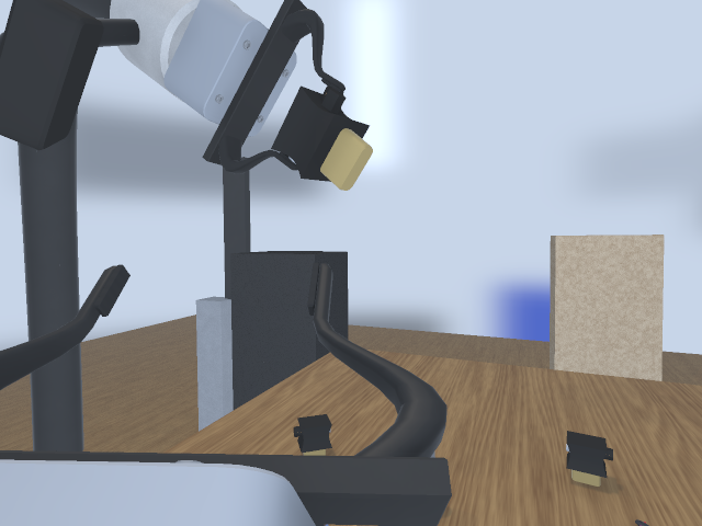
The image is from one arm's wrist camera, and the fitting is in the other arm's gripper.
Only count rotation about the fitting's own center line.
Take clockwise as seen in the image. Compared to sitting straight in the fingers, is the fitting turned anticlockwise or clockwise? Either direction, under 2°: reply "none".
anticlockwise
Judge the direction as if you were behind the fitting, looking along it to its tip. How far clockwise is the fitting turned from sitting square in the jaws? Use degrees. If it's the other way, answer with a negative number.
11
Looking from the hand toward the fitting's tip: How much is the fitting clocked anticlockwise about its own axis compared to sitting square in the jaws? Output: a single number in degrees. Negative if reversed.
-11
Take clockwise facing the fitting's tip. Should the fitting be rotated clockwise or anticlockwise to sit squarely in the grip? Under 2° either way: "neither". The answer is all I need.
clockwise
